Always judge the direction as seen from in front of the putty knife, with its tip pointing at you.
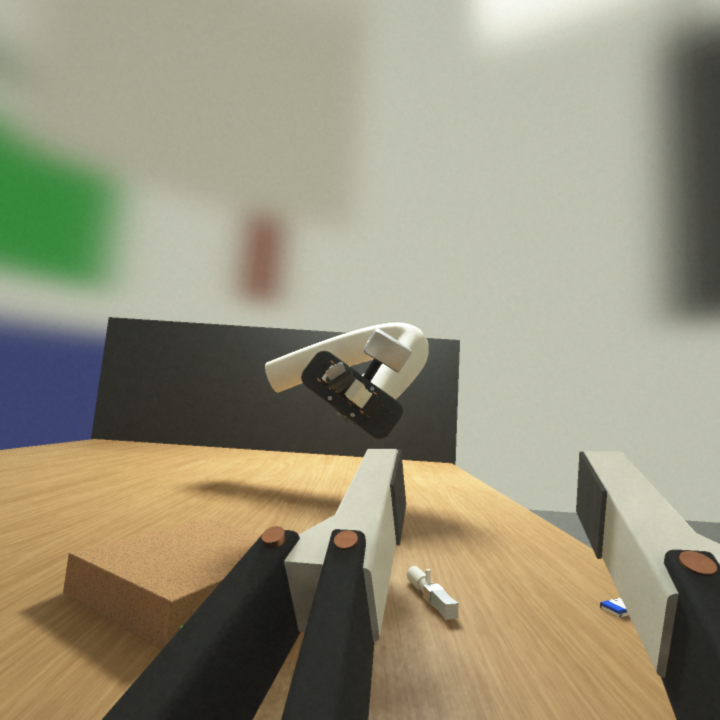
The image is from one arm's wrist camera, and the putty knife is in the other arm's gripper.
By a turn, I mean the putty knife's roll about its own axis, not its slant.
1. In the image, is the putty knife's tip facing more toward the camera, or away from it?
toward
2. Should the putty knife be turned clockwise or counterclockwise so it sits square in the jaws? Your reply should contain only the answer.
counterclockwise
